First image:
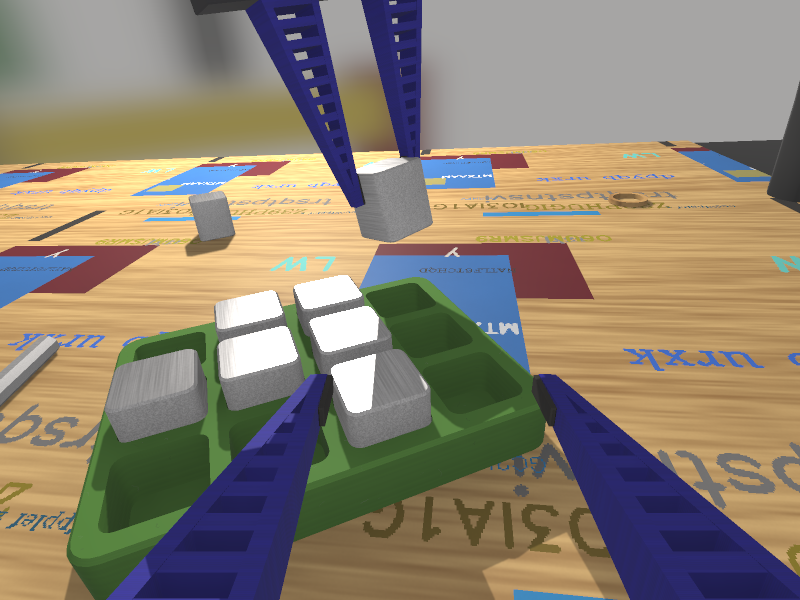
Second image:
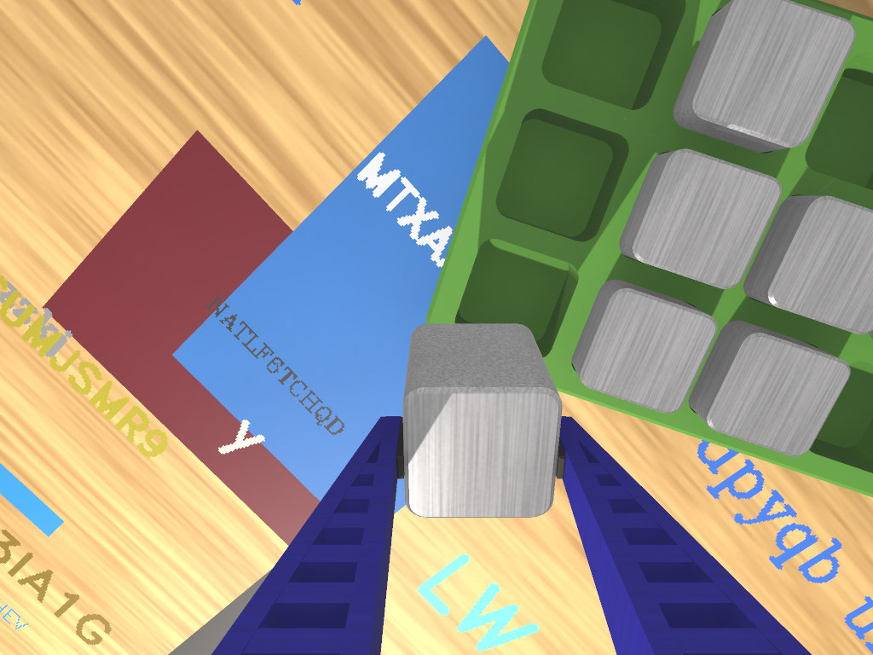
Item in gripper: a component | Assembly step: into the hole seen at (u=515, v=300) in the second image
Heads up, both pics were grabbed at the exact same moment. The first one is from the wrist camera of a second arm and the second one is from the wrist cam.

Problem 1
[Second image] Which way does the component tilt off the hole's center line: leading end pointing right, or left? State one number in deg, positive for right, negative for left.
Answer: -5
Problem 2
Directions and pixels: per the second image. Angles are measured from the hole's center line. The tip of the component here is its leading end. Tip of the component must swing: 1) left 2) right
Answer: 2
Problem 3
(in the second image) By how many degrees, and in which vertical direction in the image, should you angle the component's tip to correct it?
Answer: 8° down
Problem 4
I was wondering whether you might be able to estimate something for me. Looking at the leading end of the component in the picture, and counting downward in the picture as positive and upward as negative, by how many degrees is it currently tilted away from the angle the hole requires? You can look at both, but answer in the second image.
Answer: -8°
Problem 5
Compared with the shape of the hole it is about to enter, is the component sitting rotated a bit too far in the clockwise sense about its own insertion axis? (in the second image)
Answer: No
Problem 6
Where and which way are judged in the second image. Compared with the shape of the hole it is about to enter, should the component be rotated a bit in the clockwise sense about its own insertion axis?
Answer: Yes
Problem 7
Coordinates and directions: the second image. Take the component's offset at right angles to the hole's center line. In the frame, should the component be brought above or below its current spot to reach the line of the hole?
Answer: Above
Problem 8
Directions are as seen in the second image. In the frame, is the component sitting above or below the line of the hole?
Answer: Below
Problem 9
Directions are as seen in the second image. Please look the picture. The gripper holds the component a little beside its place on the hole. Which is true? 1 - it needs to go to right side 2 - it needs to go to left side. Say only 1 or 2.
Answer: 1
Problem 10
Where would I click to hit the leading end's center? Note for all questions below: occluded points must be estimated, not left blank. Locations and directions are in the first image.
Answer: [397, 230]
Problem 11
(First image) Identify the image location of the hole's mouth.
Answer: [400, 299]
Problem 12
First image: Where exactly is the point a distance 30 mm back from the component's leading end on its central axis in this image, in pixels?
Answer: [383, 171]
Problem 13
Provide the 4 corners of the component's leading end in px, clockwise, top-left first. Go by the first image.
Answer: [361, 237], [401, 219], [434, 224], [392, 243]
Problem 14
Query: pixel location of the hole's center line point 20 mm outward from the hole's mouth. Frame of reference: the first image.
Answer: [397, 262]
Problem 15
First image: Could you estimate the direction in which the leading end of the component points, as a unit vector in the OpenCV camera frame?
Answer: [0.21, 0.88, 0.42]
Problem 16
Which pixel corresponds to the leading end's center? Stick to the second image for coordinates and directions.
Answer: [470, 377]
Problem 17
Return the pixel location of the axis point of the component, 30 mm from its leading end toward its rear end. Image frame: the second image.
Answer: [479, 449]
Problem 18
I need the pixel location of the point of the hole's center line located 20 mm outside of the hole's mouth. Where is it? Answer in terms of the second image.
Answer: [519, 314]
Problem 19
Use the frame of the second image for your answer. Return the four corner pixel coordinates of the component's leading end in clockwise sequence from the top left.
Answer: [414, 325], [530, 325], [523, 426], [415, 426]
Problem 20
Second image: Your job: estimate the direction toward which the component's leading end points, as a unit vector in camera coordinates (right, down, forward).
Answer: [0.00, -0.36, 0.93]
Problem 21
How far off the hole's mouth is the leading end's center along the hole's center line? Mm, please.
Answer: 29.6 mm
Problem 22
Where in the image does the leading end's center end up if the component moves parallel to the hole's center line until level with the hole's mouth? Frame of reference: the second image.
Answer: [473, 345]
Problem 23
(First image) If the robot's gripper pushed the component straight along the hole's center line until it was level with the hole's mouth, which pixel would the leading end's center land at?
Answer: [400, 283]
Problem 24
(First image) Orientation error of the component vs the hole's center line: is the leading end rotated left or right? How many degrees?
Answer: Right, 9°
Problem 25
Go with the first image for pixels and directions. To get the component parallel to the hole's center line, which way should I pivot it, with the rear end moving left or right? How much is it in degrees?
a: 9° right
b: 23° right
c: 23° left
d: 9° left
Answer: a
